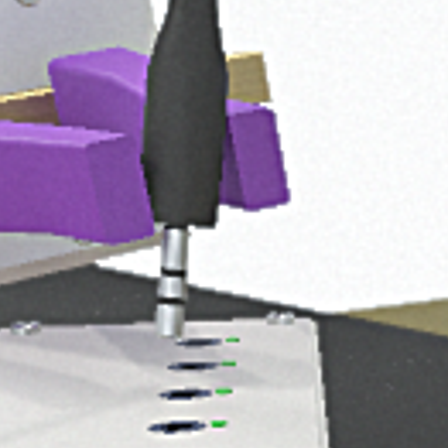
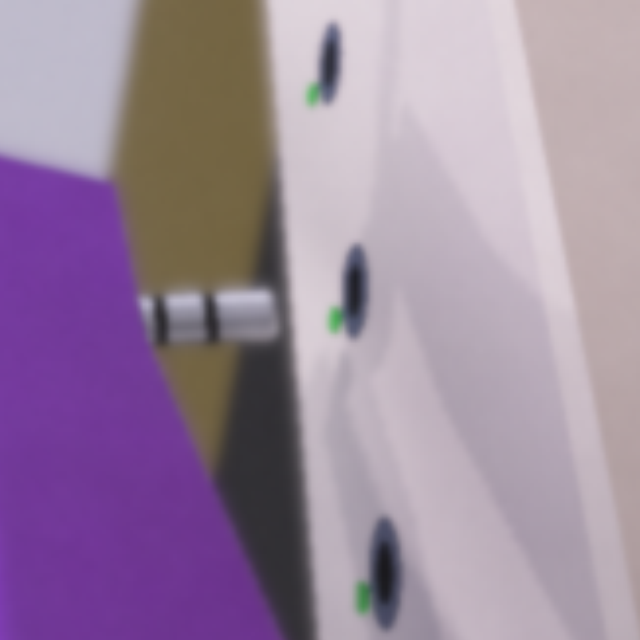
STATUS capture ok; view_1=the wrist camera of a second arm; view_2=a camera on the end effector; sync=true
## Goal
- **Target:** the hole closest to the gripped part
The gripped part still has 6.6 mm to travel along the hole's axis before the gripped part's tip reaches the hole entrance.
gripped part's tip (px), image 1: (168, 338)
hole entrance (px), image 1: (186, 394)
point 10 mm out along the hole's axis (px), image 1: (179, 314)
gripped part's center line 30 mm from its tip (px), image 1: (187, 92)
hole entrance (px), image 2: (354, 291)
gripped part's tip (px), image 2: (275, 315)
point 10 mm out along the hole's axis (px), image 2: (219, 276)
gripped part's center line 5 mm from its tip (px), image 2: (204, 318)
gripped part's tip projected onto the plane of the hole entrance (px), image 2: (366, 325)
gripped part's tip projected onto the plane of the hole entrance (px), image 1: (173, 389)
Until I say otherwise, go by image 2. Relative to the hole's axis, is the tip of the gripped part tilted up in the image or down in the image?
up
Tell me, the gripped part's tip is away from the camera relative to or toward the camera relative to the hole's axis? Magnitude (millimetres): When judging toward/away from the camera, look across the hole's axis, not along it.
toward, 3.2 mm
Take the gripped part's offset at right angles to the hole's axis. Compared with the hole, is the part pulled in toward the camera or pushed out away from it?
Pulled in
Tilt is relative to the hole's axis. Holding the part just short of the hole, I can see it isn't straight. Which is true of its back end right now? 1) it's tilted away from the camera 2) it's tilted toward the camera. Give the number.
1
